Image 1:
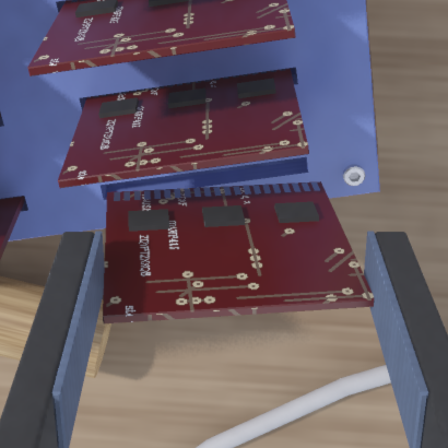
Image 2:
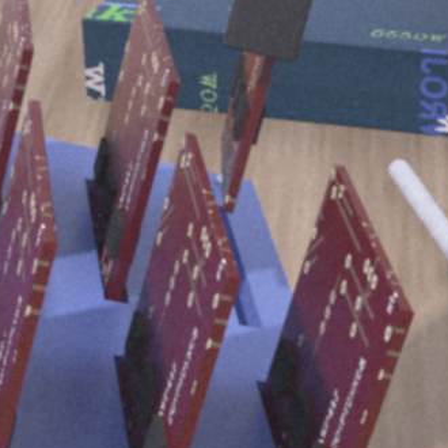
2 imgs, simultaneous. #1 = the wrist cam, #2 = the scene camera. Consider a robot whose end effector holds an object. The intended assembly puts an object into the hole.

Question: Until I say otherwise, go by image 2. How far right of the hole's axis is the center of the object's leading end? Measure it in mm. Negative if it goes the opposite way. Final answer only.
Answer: -5
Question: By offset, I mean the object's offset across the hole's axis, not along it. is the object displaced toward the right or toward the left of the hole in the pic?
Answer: toward the left
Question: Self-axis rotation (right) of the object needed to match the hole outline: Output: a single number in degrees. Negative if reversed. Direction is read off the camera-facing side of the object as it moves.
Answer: 9
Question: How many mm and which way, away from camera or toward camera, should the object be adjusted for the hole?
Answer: 2 mm toward the camera.
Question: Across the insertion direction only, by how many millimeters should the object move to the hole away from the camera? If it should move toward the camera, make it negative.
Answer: -2 mm
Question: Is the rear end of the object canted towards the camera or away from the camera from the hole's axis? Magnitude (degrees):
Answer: away, 6°
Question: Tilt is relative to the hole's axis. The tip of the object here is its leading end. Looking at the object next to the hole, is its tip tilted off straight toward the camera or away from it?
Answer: Its tip is tilted off toward the camera.
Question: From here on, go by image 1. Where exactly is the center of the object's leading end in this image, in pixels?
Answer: [215, 189]
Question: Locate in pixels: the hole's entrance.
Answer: [203, 178]
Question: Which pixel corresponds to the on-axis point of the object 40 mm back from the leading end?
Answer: [240, 308]
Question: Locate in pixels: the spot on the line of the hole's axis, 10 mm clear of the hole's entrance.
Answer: [203, 201]
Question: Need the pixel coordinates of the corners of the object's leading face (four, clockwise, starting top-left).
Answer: [108, 191], [319, 181], [319, 188], [108, 198]
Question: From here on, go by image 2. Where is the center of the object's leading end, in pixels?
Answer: [226, 174]
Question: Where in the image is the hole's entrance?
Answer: [231, 261]
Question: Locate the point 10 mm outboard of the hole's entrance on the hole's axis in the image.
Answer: [248, 206]
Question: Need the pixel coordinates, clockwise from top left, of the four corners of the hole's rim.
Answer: [203, 202], [224, 206], [263, 329], [239, 324]
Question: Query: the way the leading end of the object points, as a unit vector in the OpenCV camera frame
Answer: [-0.26, 0.90, 0.35]
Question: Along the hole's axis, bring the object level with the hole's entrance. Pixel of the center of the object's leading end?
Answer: [204, 248]
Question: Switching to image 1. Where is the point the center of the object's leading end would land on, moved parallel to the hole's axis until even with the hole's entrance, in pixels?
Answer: [215, 160]
